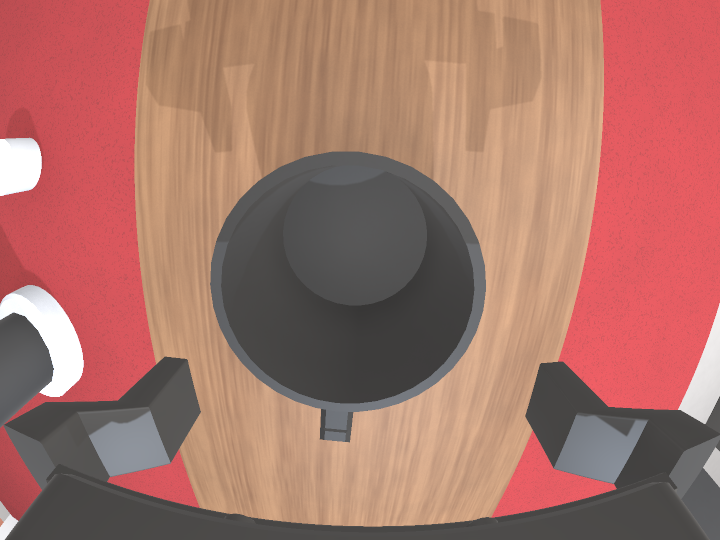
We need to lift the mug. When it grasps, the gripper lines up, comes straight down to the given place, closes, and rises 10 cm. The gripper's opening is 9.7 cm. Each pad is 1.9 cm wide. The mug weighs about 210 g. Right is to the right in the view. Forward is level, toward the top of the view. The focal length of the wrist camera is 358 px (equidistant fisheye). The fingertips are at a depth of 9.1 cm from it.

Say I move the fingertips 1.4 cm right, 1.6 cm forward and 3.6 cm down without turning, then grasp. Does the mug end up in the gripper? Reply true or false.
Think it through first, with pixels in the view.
Open fingertips: (263, 293) and (534, 295)
Their height above the table: 6.3 cm
Way in: a finger hits the mug at (229, 347).
Answer: false

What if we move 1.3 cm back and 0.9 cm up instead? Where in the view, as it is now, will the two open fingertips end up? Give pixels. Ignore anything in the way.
(193, 438) and (532, 442)

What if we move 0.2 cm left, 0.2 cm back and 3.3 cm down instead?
(225, 341) and (490, 345)

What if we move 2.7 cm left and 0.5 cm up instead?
(114, 385) and (446, 410)

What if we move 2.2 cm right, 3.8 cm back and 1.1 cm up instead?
(277, 506) and (570, 489)

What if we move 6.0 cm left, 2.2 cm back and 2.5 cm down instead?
(111, 379) and (332, 404)

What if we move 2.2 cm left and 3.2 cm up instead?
(76, 444) and (492, 487)

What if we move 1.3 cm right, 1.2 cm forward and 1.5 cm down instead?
(244, 331) and (555, 331)

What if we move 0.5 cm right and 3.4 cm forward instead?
(187, 276) and (571, 280)
